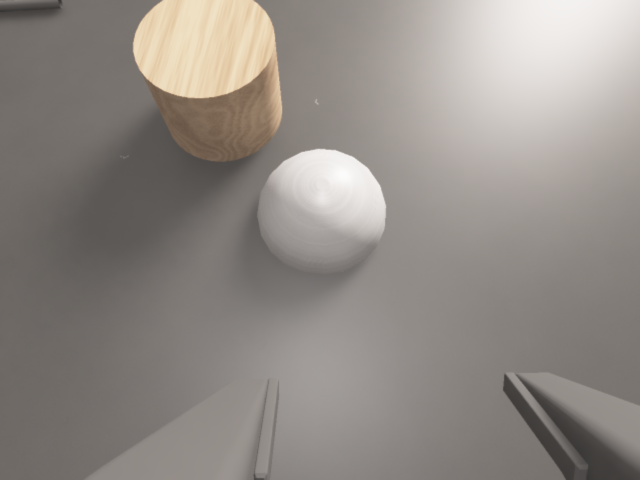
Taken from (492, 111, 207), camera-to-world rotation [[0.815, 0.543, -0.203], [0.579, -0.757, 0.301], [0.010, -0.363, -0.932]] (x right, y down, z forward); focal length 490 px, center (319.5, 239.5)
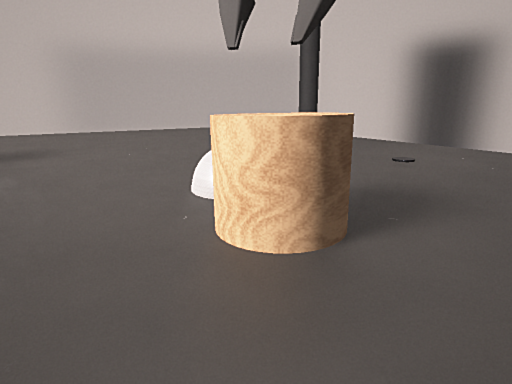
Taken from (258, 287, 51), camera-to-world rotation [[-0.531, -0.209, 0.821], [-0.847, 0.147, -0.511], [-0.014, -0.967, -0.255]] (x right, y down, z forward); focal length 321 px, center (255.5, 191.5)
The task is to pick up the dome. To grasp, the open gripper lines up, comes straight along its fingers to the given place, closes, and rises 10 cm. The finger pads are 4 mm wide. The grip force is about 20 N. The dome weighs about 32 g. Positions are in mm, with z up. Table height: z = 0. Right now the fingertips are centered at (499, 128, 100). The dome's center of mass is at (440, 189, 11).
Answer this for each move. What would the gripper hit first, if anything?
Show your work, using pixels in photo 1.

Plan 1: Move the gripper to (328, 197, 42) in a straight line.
Path of the gripper's tip: (391, 383) to (123, 22)
Height above the table: 100 mm to 42 mm
After 171 mm, a finger hits the wooden cylinder at (201, 47).
Answer: The wooden cylinder
